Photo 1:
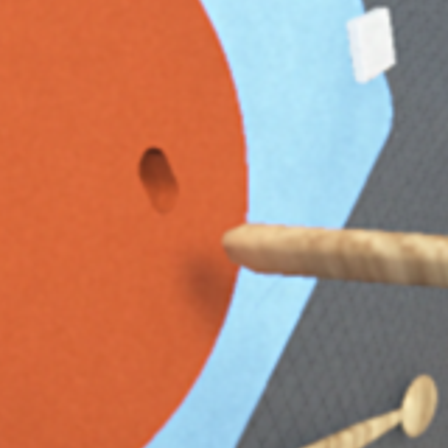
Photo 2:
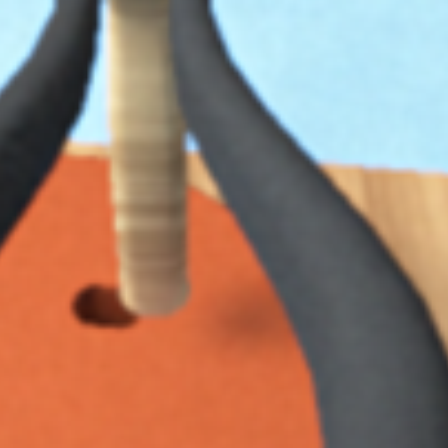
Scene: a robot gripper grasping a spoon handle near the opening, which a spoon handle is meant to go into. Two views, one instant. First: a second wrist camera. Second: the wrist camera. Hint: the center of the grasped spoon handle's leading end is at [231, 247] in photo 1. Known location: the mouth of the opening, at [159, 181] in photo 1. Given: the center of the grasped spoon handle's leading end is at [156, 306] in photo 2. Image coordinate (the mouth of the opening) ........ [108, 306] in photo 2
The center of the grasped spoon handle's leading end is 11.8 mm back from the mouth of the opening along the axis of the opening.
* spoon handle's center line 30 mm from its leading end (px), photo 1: [409, 259]
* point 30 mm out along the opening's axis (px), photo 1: [342, 189]
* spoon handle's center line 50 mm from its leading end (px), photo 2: [146, 115]
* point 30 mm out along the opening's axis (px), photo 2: [98, 200]
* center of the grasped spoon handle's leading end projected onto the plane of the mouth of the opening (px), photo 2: [158, 345]
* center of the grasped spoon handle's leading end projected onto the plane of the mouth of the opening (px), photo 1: [159, 243]

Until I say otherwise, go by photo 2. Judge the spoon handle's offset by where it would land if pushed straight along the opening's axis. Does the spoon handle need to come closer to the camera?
No.

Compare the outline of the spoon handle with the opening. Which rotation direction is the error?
Counterclockwise

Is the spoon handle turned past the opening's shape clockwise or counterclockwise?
counterclockwise

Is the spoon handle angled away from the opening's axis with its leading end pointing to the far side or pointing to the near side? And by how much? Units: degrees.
far side, 2°

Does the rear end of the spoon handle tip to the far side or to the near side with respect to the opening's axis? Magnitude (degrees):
near side, 2°
